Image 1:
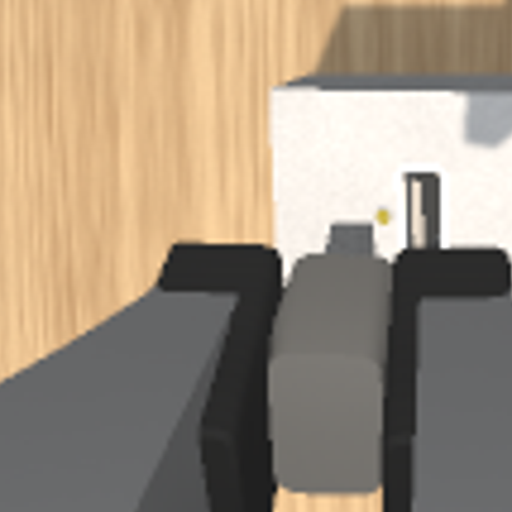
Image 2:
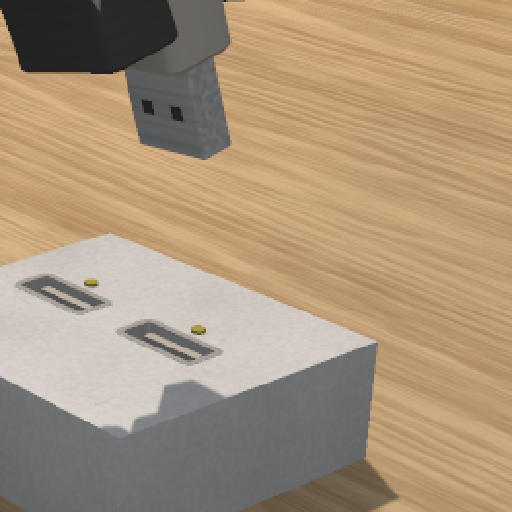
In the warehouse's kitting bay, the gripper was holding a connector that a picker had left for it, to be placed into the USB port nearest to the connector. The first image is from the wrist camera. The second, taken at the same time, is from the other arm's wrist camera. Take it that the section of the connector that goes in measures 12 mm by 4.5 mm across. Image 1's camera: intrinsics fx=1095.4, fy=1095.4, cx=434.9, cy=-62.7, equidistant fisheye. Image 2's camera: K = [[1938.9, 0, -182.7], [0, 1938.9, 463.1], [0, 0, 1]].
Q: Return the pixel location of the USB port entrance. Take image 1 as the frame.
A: (422, 218)

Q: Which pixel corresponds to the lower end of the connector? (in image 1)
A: (353, 274)

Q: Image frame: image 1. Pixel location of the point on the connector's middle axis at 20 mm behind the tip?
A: (338, 360)

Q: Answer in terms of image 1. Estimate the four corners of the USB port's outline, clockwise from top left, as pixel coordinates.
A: (403, 171), (439, 172), (441, 264), (405, 262)

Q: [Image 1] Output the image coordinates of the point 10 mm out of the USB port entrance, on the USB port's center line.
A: (401, 238)

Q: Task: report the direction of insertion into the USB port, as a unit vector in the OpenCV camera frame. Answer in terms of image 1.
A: [0.24, -0.01, 0.97]

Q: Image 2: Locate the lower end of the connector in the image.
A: (185, 145)

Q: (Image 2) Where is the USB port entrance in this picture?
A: (168, 341)

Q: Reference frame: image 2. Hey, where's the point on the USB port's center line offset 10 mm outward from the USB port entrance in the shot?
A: (172, 269)

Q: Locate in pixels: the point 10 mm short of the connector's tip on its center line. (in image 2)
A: (169, 69)

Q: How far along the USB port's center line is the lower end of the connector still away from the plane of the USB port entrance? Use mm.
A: 26.3 mm

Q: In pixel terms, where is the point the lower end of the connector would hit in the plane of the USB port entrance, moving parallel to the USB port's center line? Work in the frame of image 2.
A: (174, 341)

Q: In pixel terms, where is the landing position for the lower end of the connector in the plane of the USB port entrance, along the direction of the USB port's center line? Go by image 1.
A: (417, 214)

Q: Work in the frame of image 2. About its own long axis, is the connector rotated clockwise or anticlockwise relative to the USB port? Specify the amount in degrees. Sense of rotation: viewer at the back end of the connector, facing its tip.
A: Clockwise, 2 degrees

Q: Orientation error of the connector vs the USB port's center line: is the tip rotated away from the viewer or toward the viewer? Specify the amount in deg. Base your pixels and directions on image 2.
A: Away, 6 degrees

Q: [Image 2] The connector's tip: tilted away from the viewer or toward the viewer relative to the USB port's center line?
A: Away
